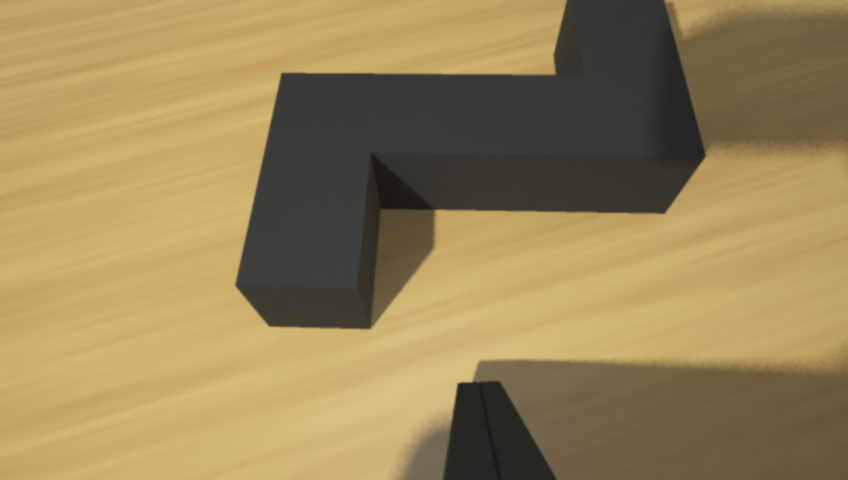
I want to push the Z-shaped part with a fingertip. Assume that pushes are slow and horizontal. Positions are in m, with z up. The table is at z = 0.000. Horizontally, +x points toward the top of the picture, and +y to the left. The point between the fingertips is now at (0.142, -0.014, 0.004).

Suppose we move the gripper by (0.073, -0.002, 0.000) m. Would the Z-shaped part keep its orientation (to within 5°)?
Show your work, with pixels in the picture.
The push goes from (478, 395) to (472, 136).
In the picture, it goes mostly up.
The center of mass is at (477, 144). Projected to the push's height, it's at (475, 164).
The push's line passes through the center of mass.
Pushing up, through the center of mass, slides it with almost no turn.
Answer: Yes.
